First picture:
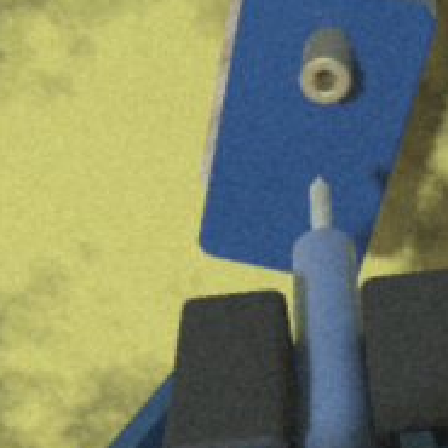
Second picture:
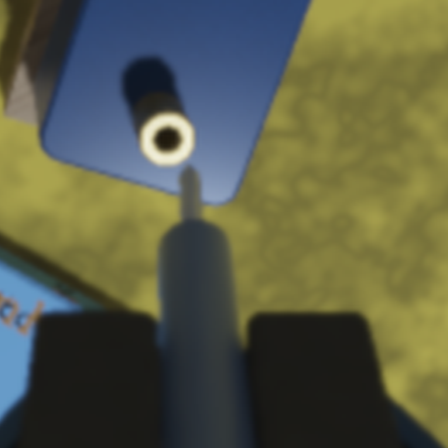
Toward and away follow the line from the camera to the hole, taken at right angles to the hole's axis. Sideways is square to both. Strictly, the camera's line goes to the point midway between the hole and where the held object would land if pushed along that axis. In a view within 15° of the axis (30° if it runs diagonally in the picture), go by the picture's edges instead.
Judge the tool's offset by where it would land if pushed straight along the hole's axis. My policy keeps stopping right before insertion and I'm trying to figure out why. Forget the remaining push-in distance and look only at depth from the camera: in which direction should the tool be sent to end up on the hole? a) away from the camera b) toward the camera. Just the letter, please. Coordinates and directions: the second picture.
a
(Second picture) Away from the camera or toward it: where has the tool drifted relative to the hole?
Toward it
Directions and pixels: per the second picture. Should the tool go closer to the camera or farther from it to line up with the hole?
Farther
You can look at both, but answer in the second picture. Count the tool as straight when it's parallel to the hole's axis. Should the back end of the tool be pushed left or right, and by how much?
Right, 8.0°
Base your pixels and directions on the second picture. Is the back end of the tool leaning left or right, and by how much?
Left, 8.0°
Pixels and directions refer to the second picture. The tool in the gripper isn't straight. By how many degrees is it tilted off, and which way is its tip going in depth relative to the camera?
3.3°, tip toward the camera
